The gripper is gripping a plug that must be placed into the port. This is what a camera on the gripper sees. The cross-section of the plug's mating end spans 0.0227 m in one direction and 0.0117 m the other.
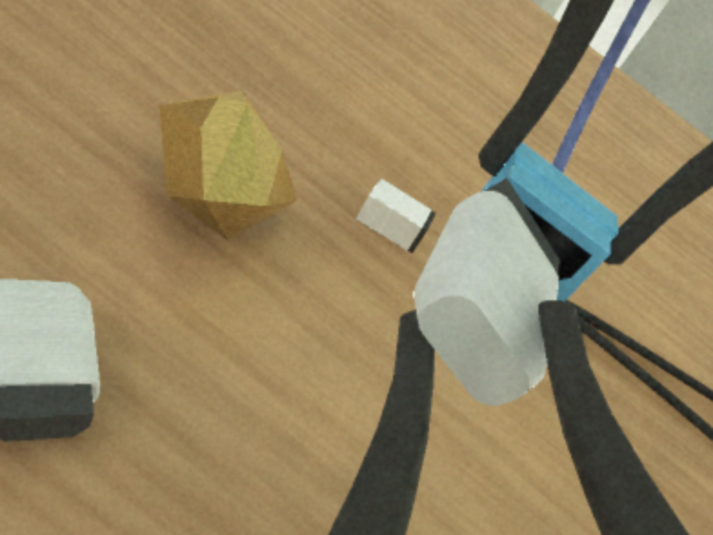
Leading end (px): (511, 231)
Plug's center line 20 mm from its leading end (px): (498, 274)
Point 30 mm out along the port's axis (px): (523, 306)
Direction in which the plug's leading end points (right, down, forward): [0.21, -0.55, 0.81]
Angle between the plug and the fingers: 12 degrees
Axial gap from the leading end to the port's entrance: 1 mm
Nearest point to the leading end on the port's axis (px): (535, 246)
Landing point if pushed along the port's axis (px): (512, 229)

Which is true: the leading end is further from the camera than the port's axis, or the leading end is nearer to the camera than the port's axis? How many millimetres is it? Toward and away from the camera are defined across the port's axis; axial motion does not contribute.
2 mm nearer

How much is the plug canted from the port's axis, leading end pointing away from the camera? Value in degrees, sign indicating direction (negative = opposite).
-4

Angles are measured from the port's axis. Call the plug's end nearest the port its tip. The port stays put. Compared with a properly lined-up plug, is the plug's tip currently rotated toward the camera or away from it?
The tip is rotated 4° toward the camera.

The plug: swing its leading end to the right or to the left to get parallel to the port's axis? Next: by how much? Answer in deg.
0 degrees

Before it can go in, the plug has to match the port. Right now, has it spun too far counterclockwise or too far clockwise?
clockwise
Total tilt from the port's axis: 4 degrees
